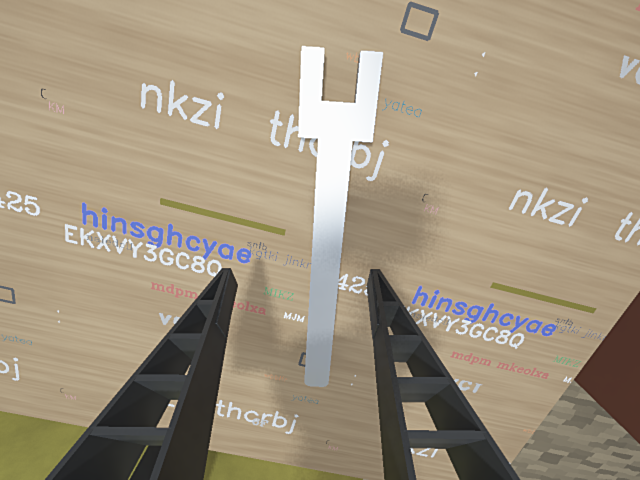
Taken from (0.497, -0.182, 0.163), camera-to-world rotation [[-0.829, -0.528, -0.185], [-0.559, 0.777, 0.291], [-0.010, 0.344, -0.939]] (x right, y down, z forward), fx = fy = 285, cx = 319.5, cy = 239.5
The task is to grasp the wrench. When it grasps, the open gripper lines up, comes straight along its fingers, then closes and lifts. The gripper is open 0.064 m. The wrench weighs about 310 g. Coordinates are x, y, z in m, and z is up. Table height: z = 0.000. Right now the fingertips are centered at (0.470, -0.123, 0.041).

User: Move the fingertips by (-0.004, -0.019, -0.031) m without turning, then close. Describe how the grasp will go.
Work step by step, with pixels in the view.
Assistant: Open fingertips: (272, 229) and (386, 230)
Their height above the table: 0.010 m
Way in: clear.
The fingers overlap it by 0.004 m from their tips.
Width at the pads: 0.016 m
Once gripped, the pads press on it about 5° from head-on.
Weight: about 310 g
Center of mass: (327, 235)
The pads can hold that.
Answer: It's held firmly, and lifts cleanly.

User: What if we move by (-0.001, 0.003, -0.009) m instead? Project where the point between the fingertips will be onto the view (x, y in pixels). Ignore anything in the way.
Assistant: (300, 274)

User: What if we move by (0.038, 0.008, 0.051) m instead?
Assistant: (167, 312)
